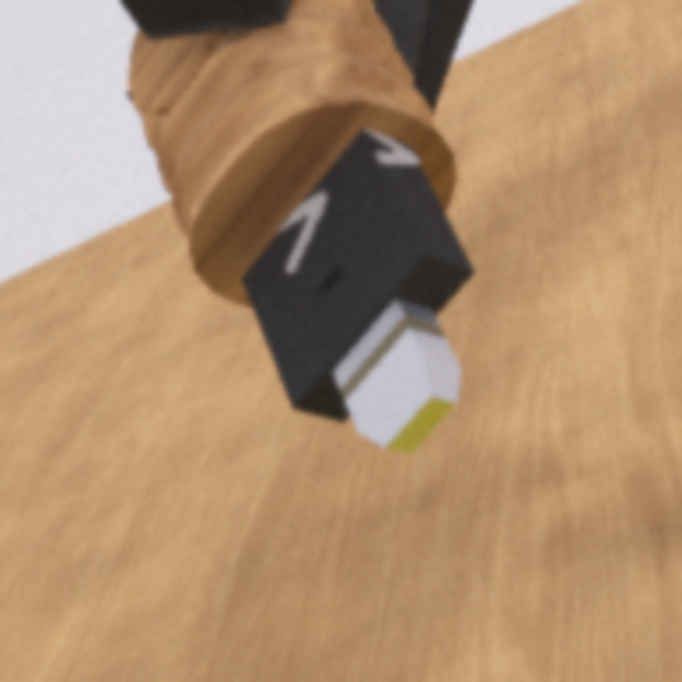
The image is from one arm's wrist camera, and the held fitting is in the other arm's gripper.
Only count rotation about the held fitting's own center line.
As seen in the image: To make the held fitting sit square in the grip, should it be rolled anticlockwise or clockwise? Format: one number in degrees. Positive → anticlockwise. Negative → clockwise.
-29

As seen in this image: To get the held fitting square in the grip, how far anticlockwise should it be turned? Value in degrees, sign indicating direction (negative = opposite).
-29

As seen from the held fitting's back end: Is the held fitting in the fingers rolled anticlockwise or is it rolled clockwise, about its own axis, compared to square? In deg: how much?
29° clockwise
